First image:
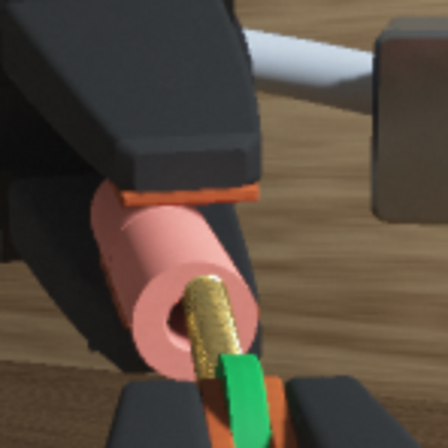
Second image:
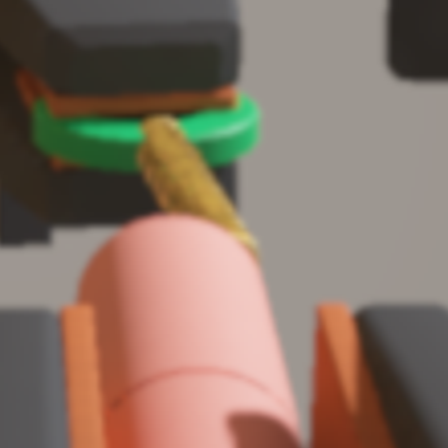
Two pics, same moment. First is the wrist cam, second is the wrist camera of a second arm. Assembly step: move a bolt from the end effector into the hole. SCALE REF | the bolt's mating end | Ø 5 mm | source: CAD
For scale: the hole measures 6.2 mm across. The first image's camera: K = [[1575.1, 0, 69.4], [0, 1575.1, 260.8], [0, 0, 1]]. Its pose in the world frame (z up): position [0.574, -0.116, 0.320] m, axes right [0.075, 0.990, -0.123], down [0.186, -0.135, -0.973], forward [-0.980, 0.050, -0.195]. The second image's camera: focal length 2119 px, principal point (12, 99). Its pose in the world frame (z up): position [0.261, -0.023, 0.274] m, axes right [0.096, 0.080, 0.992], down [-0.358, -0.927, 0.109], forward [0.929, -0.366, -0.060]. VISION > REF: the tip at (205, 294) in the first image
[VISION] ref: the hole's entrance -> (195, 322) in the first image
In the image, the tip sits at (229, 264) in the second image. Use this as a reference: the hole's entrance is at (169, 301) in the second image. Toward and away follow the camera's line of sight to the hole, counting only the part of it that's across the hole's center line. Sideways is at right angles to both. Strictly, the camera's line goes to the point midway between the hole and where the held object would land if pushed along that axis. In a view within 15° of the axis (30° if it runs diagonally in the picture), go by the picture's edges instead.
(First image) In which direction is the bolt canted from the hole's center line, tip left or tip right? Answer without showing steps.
Right

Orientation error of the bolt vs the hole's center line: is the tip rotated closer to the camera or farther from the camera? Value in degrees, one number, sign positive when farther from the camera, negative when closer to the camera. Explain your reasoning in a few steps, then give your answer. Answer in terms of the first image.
If it were straight, the bolt would be seen about 20° from end-on
It's seen about 24° from end-on
Its rear end leans 24 - 20 = 4° farther from the camera, so its tip points closer to the camera
So: -4

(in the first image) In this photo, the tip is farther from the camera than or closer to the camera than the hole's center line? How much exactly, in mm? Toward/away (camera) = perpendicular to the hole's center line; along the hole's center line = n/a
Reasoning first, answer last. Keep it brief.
The first image: tip at (205, 294), hole at (195, 322)
The second image: tip at (229, 264), hole at (169, 301)
Let g be the gap along the axis, d the offset away from the first image's camera, and s the offset to the right in the first image
s ≈ 2.4 mm
In the first image it looks -2.1 mm out along the axis: 0.36 g + 0.93 d - 0.02 s = -2.1
In the second image it looks 5.1 mm across the axis (right is positive): -0.81 d + 0.58 s = 5.1
Solving: g = 6.1 mm, d = -4.6 mm
So: 4.6 mm closer
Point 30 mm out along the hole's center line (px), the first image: (247, 426)
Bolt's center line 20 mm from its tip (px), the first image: (221, 380)
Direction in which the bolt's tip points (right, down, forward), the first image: [0.00, -0.39, 0.92]
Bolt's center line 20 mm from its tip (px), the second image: (181, 182)
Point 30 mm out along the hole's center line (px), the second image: (143, 146)
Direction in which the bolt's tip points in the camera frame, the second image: [0.11, 0.28, -0.95]
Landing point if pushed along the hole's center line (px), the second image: (238, 299)
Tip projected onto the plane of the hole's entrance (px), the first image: (195, 277)

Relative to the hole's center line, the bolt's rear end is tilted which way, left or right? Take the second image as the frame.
Left

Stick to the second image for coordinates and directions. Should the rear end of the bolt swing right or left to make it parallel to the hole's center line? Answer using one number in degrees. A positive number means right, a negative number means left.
7
